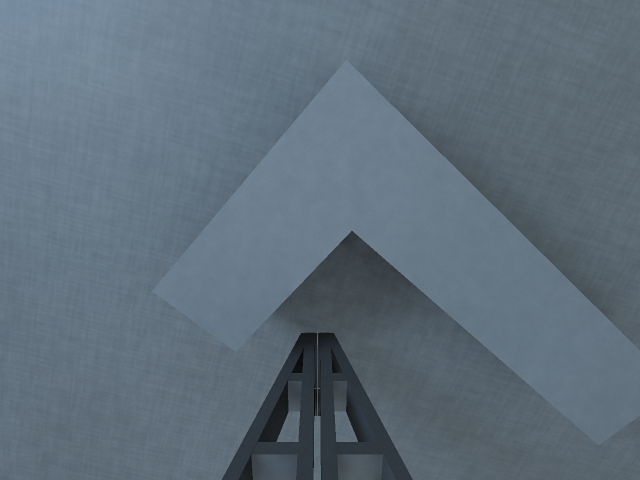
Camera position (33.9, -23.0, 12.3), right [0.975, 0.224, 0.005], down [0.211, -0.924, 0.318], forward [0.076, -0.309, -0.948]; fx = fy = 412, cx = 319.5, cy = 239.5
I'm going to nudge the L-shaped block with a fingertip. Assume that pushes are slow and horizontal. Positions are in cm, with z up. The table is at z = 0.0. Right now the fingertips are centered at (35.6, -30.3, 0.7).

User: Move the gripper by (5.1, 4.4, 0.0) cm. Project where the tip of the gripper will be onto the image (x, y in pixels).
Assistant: (515, 255)

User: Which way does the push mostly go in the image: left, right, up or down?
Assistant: right

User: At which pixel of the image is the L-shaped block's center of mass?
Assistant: (415, 256)

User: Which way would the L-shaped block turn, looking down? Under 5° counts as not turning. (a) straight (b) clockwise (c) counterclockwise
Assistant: c
